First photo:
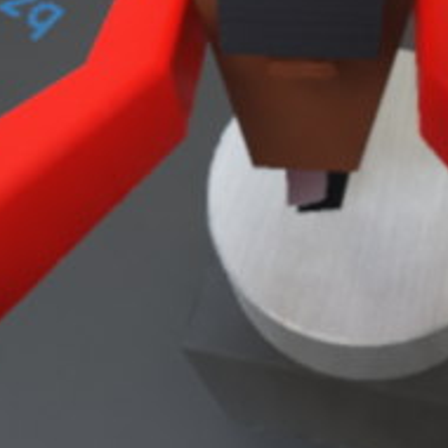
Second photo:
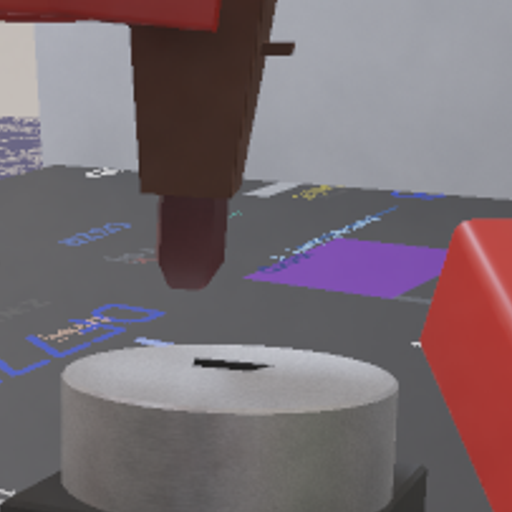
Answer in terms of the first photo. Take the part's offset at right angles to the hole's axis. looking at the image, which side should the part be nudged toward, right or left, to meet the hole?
right
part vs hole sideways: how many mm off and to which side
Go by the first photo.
4 mm, left
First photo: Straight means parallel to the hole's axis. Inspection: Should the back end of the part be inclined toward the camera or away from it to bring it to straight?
The back end should be inclined 2° toward the camera.
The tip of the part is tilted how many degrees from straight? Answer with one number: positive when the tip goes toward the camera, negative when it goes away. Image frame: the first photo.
+2°
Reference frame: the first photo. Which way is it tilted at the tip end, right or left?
left
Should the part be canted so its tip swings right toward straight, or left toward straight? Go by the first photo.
Right
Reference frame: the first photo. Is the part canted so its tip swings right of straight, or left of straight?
Left
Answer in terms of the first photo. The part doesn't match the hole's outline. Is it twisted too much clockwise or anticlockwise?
anticlockwise
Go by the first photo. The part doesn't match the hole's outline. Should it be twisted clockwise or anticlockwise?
clockwise
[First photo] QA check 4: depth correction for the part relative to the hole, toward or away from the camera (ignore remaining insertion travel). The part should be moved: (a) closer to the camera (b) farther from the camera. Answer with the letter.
b
